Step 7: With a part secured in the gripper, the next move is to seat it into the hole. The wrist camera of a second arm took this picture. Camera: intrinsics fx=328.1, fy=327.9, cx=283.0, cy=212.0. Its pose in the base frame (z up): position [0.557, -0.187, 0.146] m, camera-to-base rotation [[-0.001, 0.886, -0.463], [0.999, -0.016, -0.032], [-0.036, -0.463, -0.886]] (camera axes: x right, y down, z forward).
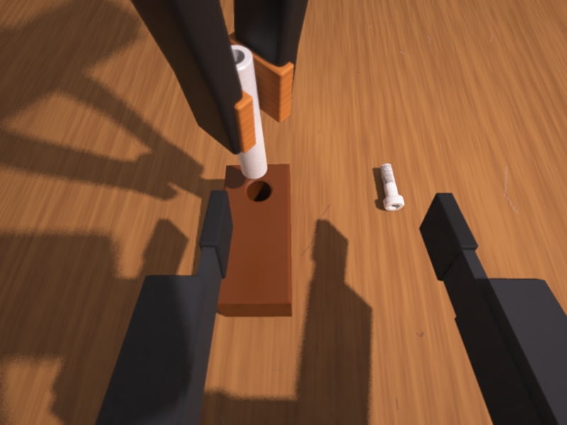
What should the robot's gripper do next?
It's lined up and straight, so slide it straight in.
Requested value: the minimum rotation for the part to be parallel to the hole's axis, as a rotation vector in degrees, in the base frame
[0, 0, 0]
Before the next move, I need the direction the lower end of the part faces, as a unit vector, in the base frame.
[0.00, 0.00, -1.00]
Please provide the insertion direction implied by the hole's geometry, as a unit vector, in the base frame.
[0.00, 0.00, -1.00]
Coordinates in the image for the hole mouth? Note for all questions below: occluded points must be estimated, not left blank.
[258, 189]
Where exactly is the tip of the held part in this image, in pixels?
[254, 168]
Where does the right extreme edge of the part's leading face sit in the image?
[266, 165]
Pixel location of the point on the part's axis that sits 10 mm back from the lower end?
[251, 151]
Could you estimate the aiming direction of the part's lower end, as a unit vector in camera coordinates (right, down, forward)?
[0.03, 0.46, 0.89]
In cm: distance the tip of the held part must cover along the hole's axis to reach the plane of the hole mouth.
1.6 cm
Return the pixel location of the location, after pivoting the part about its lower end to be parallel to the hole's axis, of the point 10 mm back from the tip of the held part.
[251, 151]
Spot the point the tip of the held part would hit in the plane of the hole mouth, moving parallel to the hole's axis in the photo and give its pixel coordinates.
[258, 189]
